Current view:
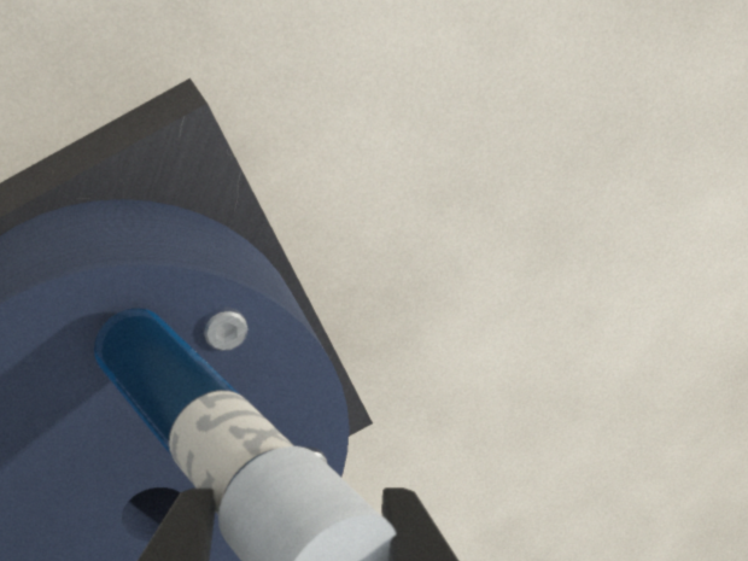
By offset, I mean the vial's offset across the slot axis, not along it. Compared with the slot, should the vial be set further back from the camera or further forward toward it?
Further back

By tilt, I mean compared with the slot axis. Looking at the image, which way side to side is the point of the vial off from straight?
Left

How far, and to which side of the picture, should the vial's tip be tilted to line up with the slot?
17° to the right
